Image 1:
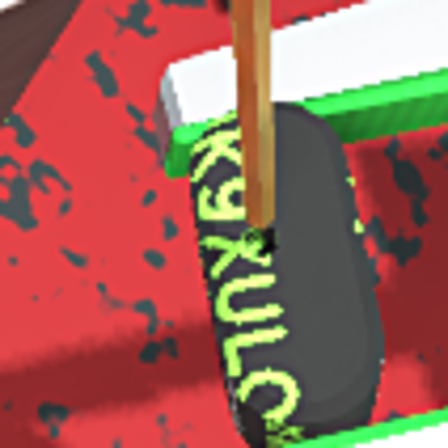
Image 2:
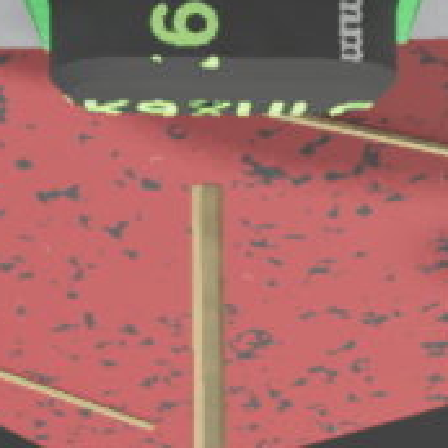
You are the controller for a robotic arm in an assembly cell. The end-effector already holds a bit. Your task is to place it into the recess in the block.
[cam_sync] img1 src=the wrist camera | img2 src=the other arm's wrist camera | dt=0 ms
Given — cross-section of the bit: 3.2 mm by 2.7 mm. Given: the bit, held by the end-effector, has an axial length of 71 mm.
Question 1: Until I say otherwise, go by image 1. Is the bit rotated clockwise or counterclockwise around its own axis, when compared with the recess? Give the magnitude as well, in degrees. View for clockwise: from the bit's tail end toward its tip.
Can't tell exactly from this view: somewhere between 19° clockwise and 13° counterclockwise. A closer look or another angle would help.
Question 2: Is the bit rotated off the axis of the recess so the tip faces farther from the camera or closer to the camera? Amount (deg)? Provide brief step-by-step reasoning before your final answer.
If it were straight, the bit would be seen about 20° from end-on
It's seen about 19° from end-on
Its tail end leans 20 - 19 = 1° closer to the camera, so its tip points farther from the camera
Answer: Farther, 1°
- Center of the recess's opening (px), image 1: [260, 241]
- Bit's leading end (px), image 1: [259, 214]
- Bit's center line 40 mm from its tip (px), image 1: [251, 29]
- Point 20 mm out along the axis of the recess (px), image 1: [257, 167]
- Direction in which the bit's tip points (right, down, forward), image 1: [0.02, 0.17, 0.98]
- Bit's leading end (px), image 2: [207, 185]
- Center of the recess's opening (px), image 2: [205, 104]
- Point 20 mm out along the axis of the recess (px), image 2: [207, 303]
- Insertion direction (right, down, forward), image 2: [-0.01, -1.00, 0.04]
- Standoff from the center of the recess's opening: 8.2 mm
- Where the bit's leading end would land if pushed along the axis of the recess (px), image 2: [206, 104]
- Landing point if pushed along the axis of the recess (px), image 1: [260, 242]
